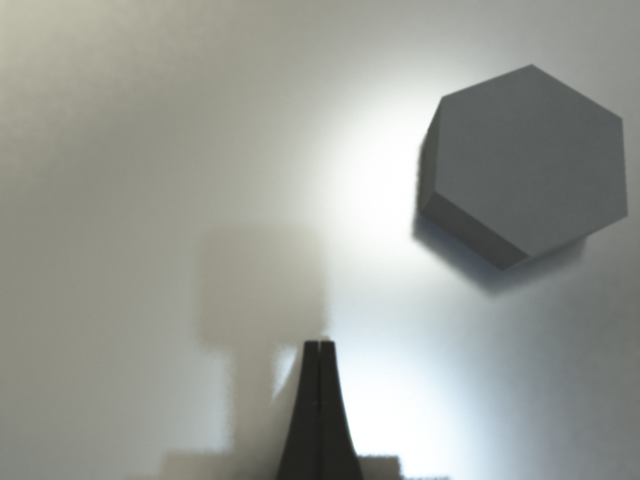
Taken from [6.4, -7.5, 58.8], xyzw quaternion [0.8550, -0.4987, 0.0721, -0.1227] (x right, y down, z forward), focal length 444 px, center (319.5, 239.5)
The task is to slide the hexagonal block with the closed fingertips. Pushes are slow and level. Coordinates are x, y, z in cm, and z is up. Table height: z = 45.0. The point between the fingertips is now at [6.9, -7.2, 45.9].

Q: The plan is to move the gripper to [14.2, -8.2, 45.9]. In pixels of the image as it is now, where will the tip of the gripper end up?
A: [460, 160]

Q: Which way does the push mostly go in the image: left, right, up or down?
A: up

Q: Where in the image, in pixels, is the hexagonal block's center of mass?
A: [516, 168]

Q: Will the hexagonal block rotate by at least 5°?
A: Yes.
